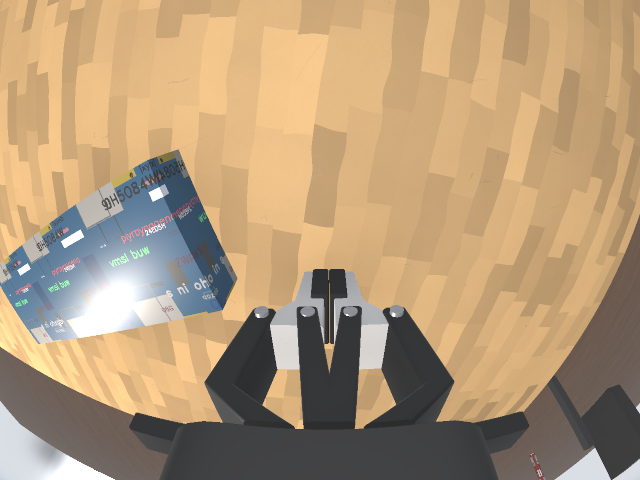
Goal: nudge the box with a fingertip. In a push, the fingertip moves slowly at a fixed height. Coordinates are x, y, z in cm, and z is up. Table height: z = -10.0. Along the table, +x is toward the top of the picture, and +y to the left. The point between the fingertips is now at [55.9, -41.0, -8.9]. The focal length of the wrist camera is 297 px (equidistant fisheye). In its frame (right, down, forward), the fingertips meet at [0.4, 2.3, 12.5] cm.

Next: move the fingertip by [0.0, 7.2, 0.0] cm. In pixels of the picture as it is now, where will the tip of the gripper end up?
[174, 286]

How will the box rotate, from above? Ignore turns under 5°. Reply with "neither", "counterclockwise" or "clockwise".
neither
